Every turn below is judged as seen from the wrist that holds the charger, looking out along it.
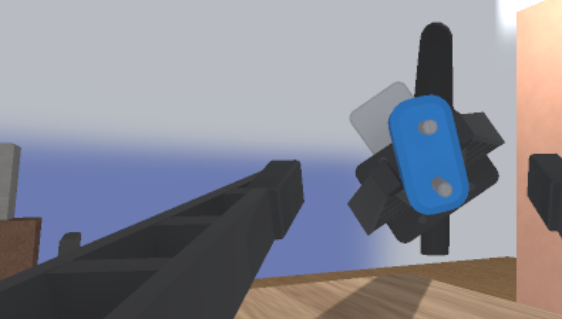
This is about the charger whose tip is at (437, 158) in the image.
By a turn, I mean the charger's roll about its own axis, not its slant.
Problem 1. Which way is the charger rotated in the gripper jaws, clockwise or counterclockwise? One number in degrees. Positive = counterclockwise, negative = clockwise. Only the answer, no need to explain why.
+20.2
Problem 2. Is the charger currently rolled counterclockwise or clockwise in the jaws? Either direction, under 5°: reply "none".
counterclockwise
